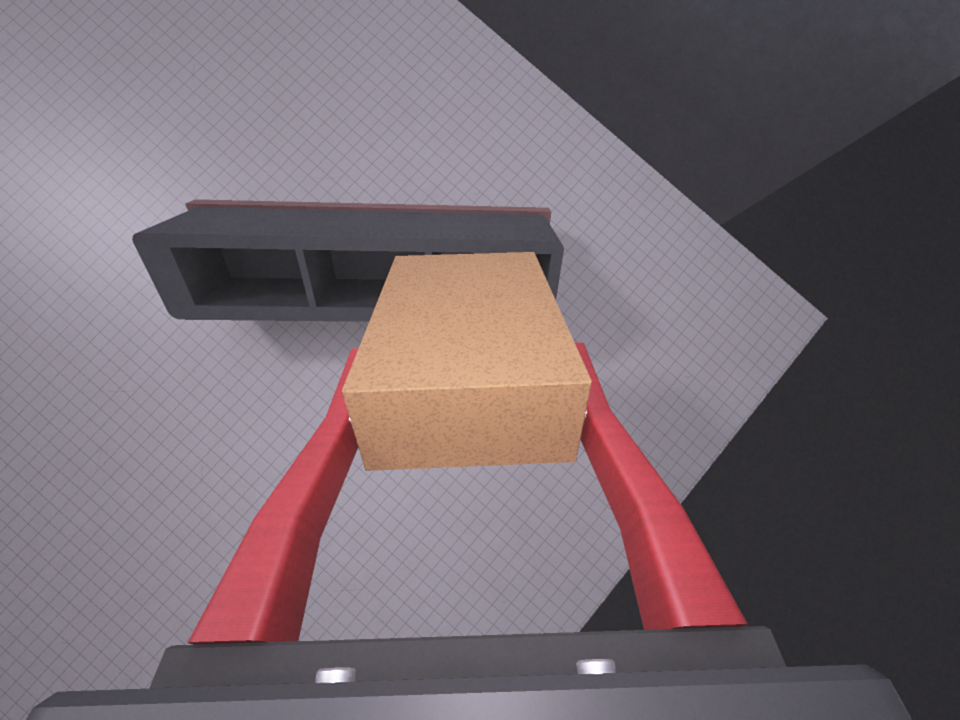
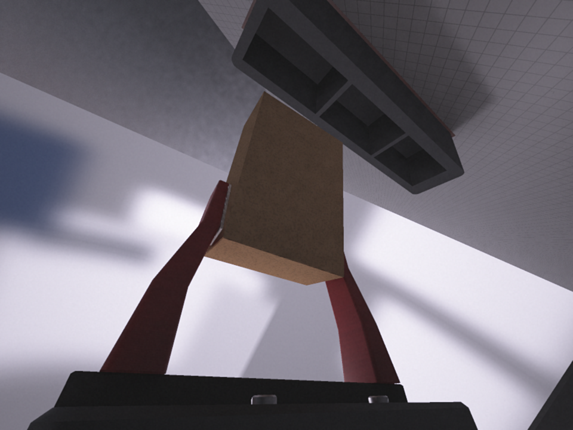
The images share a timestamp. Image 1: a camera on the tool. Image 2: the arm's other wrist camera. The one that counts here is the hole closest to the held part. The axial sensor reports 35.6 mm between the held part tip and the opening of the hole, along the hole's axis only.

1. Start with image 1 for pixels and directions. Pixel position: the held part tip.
(466, 285)
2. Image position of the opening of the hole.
(490, 282)
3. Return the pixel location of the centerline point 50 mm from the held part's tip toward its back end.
(467, 351)
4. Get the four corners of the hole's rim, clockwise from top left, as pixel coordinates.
(432, 252), (551, 254), (543, 309), (434, 308)
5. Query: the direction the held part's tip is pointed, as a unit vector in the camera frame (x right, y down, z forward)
[-0.04, -0.58, 0.82]
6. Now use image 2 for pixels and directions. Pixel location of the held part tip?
(293, 134)
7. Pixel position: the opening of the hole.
(296, 70)
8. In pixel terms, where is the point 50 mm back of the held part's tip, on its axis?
(283, 200)
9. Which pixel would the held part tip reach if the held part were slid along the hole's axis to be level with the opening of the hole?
(298, 98)
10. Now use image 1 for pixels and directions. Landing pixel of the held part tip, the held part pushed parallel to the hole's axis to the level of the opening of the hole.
(466, 255)
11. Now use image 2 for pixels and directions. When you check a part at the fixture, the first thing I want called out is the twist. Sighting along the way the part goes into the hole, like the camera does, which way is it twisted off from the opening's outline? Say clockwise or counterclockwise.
counterclockwise
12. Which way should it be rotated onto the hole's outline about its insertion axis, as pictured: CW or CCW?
CW
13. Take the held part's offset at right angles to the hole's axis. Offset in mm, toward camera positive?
-18.6 mm
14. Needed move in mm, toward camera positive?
18.6 mm
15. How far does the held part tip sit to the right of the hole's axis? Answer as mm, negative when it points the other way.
4.3
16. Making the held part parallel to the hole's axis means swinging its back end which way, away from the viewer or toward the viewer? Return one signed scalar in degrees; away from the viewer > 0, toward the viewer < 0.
0.3
